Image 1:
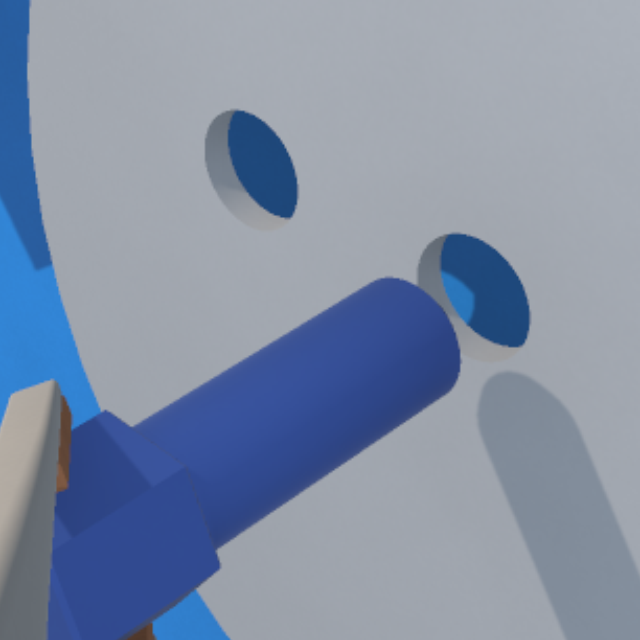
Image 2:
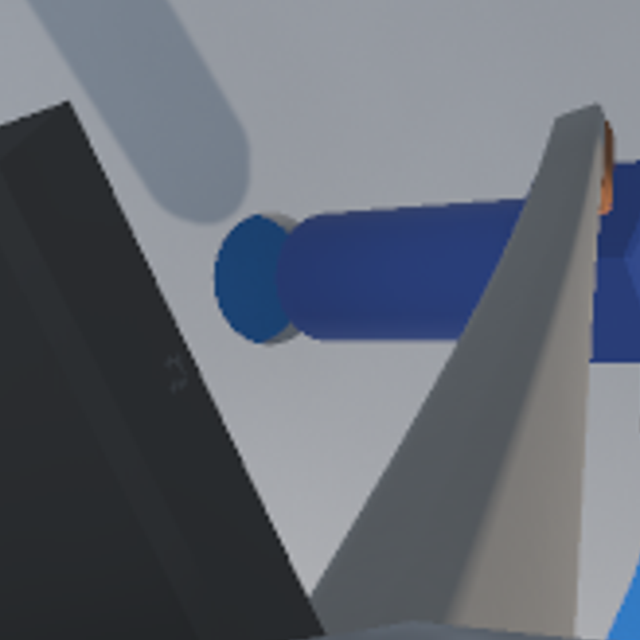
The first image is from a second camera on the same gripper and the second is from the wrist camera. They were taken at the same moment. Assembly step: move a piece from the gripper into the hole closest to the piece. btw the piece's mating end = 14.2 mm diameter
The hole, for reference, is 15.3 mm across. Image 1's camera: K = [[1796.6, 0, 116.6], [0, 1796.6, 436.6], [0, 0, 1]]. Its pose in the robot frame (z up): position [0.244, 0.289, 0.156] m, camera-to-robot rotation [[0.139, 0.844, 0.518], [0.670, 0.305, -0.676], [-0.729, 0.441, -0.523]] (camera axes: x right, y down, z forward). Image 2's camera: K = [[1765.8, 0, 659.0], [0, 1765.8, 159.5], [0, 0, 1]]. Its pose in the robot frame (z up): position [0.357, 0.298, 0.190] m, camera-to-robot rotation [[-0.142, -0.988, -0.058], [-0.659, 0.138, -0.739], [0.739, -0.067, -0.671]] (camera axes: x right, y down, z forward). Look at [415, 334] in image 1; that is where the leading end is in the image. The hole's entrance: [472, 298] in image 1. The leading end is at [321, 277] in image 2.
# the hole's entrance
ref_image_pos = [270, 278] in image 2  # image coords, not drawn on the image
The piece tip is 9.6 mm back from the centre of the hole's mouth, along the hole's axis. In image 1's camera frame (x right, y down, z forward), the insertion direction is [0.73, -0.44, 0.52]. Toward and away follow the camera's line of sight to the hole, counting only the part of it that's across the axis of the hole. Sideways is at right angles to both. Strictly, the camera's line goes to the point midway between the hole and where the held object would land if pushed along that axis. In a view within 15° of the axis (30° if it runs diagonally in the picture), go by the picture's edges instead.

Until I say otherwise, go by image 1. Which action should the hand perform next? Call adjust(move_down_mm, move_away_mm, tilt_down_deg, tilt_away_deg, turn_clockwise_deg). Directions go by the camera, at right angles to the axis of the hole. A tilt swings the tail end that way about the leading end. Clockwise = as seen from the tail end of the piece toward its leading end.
adjust(0.1, 0.0, 0, 0, 0)
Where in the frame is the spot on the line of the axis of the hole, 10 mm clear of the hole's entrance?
[412, 336]
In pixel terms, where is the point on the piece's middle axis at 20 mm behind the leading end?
[286, 416]
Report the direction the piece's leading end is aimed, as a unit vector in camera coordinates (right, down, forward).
[0.73, -0.44, 0.52]
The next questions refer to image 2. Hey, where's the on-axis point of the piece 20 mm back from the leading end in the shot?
[439, 273]
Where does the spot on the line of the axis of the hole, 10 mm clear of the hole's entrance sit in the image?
[323, 276]
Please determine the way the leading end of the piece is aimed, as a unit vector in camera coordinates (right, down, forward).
[-0.74, 0.07, 0.67]
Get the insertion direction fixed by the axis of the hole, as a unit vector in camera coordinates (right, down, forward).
[-0.74, 0.07, 0.67]
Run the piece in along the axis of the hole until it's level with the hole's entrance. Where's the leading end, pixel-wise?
[270, 279]
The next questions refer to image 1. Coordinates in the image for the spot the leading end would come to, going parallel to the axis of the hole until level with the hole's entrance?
[471, 297]
